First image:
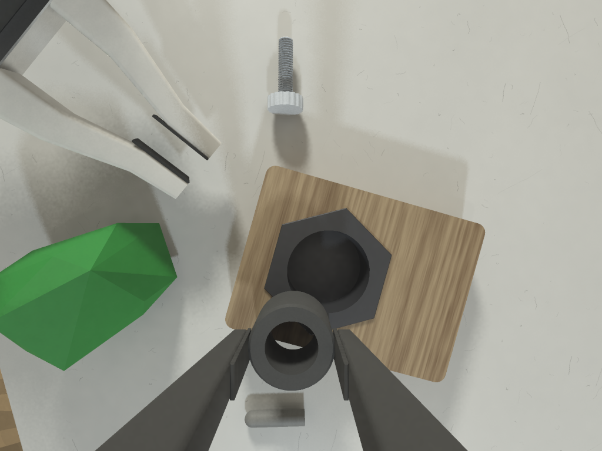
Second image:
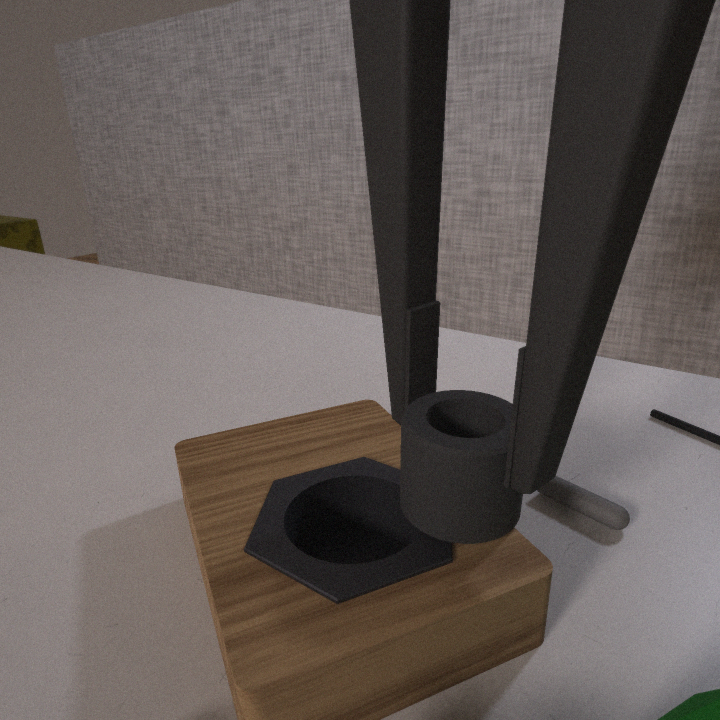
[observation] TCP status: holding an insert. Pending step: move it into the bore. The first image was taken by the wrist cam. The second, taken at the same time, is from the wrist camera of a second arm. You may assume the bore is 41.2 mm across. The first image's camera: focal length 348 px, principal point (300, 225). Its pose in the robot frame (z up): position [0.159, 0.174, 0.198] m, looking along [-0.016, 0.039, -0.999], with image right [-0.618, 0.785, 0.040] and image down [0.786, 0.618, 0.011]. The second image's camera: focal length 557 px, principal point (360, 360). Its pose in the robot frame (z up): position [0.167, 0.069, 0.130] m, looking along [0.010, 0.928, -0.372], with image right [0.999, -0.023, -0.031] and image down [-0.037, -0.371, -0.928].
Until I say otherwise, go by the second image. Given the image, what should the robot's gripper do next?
Swing the insert's rear end 2.1 deg away from the camera, pivoting on its leading end. Shift the insert 31.7 mm left and 6.2 mm towards the camera. Then slide it straight in.

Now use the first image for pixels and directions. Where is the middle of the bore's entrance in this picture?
(328, 271)

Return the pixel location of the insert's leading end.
(293, 327)

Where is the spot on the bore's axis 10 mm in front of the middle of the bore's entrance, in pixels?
(331, 274)

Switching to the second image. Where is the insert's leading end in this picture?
(459, 501)

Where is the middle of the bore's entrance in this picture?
(353, 514)

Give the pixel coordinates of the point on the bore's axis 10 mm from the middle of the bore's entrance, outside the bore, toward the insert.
(351, 486)

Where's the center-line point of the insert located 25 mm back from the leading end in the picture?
(464, 430)

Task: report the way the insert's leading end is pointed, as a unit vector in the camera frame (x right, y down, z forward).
[0.01, 0.91, 0.41]

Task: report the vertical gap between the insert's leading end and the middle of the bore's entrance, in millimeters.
0.9 mm

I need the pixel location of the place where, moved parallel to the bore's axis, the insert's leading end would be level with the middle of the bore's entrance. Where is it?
(459, 504)

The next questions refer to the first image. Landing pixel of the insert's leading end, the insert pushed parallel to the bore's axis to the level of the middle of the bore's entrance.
(293, 326)

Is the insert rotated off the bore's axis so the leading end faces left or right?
right
